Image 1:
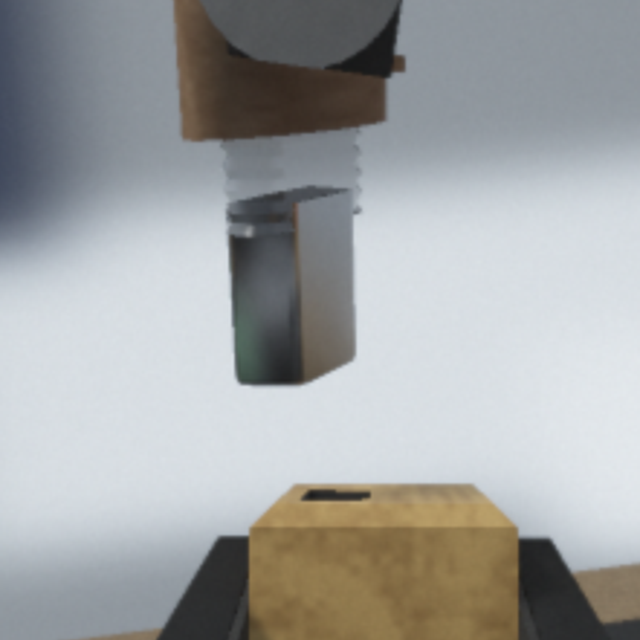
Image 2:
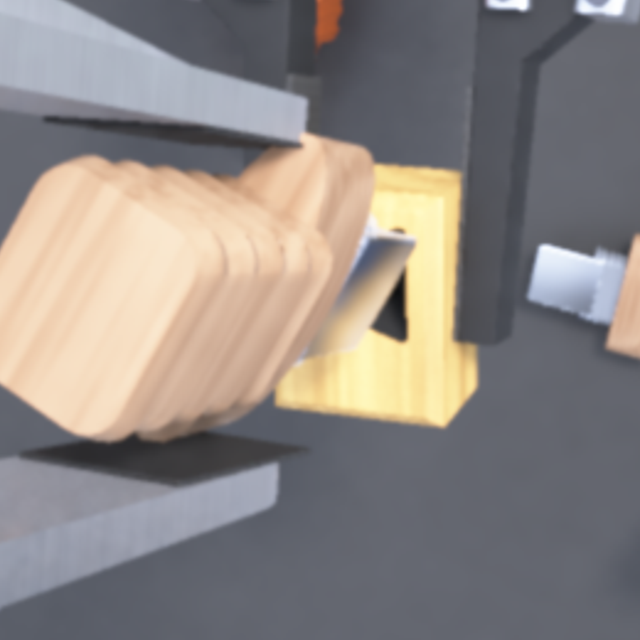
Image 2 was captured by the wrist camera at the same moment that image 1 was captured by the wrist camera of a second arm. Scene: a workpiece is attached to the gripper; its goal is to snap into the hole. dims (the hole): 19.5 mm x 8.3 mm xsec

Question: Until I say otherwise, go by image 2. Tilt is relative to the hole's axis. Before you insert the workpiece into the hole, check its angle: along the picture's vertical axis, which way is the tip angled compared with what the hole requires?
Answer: Down
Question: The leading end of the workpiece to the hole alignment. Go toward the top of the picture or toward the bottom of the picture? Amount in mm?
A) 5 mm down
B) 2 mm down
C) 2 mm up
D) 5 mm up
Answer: A
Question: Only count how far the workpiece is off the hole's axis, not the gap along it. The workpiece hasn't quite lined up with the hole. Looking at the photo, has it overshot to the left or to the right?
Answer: It has overshot to the right.
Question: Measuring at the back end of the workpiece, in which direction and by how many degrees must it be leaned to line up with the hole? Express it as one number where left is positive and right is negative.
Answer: +2°
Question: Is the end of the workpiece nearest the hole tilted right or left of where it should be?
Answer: left
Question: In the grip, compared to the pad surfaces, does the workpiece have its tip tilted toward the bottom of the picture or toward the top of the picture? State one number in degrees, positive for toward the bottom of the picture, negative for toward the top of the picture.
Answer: 0
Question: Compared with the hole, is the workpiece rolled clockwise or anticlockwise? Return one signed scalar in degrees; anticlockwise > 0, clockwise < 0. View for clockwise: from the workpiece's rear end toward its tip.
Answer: -26
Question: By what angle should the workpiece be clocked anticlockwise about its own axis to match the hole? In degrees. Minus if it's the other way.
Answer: +26
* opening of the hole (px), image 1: (337, 495)
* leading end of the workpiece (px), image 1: (303, 369)
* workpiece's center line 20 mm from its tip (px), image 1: (296, 201)
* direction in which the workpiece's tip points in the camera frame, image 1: [0.02, 0.96, 0.29]
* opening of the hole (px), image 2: (382, 284)
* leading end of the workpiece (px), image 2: (367, 282)
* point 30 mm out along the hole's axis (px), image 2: (300, 349)
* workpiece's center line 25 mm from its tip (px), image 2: (295, 286)
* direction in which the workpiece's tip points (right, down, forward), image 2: [0.19, -0.02, 0.98]
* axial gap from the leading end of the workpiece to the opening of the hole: 15 mm
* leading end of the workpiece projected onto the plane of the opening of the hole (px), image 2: (405, 253)
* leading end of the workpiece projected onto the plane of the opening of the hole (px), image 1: (303, 498)
